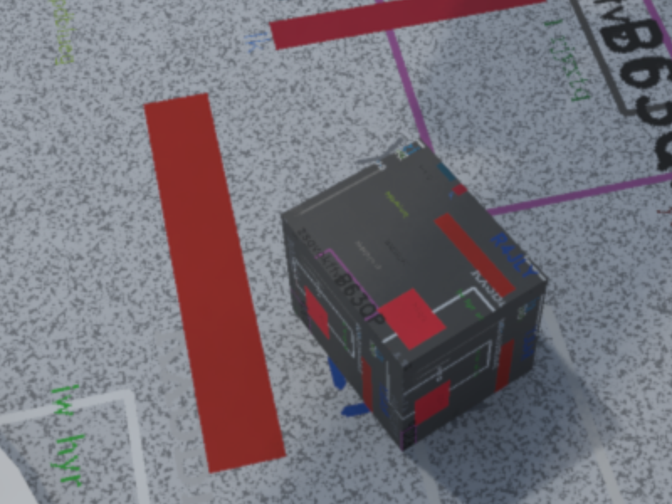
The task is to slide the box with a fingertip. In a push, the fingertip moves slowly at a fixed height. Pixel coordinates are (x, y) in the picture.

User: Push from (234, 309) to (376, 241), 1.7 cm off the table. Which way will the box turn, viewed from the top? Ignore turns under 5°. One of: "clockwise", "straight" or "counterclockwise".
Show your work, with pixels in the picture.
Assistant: In the picture, it goes mostly right.
The center of mass is at (411, 294). Projected to the push's height, it's at (411, 313).
The push's line passes above the center of mass.
Pushing right, above the center of mass, turns it clockwise.
Answer: clockwise
